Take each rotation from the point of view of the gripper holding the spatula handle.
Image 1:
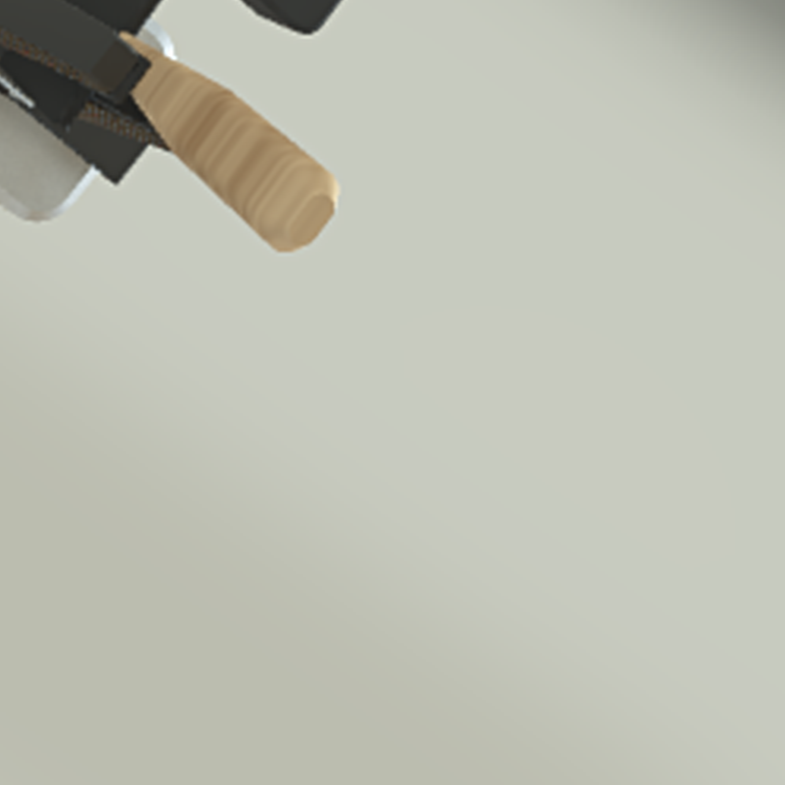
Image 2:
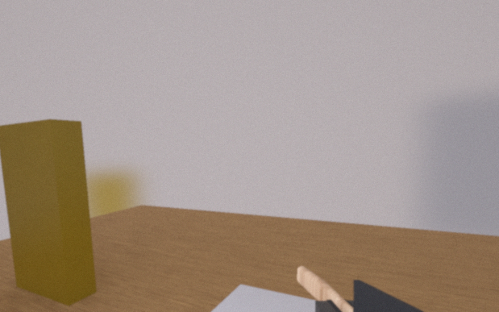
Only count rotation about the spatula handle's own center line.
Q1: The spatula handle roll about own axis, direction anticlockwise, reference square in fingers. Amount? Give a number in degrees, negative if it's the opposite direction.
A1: -4
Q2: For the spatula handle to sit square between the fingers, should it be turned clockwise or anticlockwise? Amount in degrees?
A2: Anticlockwise, 4°
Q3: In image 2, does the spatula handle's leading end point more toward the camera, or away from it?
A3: Away
